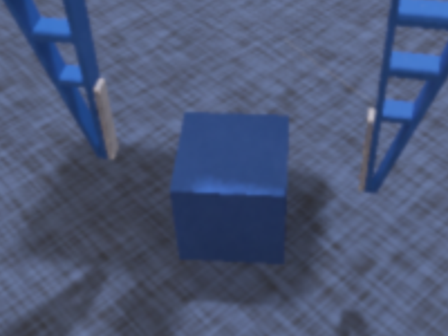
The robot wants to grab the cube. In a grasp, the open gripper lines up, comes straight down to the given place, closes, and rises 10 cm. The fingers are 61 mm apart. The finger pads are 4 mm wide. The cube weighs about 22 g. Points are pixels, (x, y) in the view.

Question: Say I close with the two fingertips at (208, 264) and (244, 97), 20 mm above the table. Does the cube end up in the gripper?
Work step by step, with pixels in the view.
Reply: Way in: clear.
The fingers overlap it by 9 mm from their tips.
Width at the pads: 28 mm
Once gripped, the pads press on it head-on.
Weight: about 22 g
Center of mass: (233, 187), 2 mm horizontally from the middle of where it's gripped
The pads can hold that.
Answer: Yes.
